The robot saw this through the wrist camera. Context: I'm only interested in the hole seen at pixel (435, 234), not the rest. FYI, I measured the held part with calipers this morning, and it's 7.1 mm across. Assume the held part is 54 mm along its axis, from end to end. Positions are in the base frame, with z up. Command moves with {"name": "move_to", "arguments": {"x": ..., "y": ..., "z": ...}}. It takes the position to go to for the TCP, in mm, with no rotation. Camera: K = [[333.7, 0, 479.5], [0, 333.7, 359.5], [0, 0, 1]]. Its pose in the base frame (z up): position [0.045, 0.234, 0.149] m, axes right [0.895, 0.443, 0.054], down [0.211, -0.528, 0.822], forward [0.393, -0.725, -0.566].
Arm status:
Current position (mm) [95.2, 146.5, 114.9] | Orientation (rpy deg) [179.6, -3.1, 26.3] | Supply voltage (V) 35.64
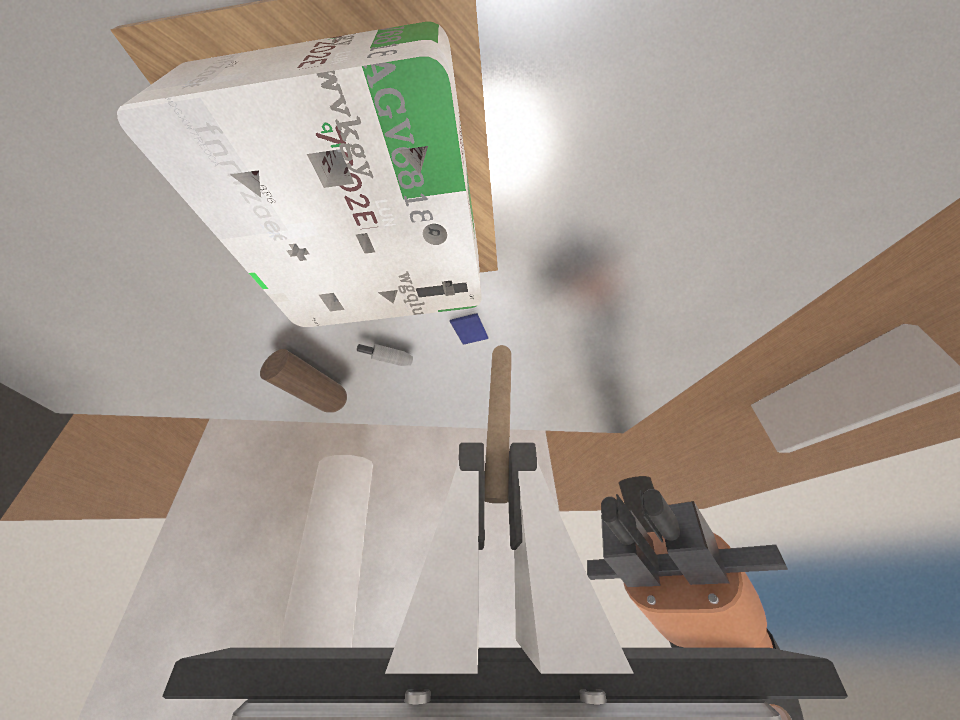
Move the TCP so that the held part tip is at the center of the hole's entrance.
{"name": "move_to", "arguments": {"x": 64.0, "y": 157.6, "z": 79.3}}
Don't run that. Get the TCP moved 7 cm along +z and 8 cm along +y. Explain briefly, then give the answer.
Now at [95.2, 146.5, 114.9]
Move by [0.0, 80.0, 70.0]
x: 95.2 + 0.0 = 95.2
y: 146.5 + 80.0 = 226.5
z: 114.9 + 70.0 = 184.9
So: {"name": "move_to", "arguments": {"x": 95.2, "y": 226.5, "z": 184.9}}
